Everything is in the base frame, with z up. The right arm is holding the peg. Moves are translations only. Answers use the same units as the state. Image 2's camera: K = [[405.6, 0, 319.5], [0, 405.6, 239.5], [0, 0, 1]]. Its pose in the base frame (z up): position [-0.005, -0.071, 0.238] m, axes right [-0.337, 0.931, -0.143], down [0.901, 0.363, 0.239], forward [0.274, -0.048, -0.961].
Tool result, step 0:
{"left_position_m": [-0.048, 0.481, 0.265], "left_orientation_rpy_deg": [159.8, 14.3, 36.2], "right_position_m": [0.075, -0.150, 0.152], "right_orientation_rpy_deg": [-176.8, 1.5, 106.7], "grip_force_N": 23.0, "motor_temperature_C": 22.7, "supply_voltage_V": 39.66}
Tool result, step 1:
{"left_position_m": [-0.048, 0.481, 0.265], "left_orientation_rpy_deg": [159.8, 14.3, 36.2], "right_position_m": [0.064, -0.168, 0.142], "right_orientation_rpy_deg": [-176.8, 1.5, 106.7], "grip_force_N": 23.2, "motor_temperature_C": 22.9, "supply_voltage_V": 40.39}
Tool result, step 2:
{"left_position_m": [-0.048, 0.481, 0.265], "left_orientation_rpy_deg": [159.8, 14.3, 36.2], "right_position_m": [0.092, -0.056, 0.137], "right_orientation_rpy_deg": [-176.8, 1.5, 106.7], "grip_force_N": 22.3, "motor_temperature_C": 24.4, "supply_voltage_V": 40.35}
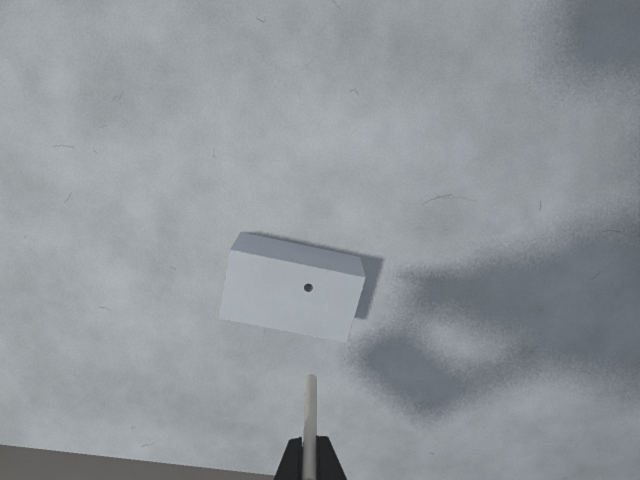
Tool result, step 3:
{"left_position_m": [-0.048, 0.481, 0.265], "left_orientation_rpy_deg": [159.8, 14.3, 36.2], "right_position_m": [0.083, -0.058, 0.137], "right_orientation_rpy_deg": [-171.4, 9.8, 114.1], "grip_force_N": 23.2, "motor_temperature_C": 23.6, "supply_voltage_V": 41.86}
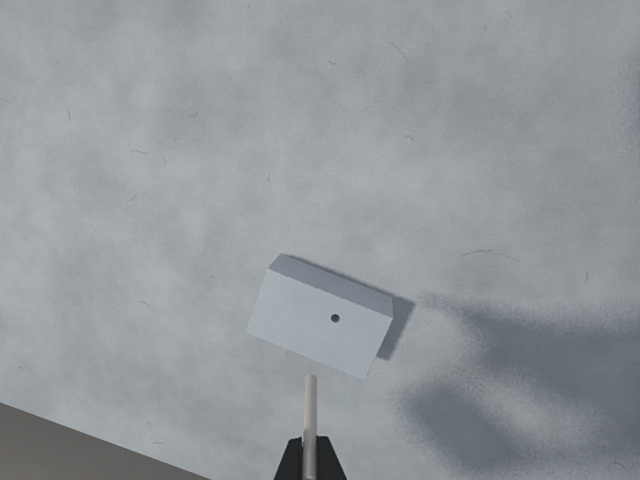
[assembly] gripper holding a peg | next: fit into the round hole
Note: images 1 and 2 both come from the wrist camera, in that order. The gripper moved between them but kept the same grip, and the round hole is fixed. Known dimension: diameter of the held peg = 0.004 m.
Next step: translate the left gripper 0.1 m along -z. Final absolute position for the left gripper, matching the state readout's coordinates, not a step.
[-0.048, 0.481, 0.165]
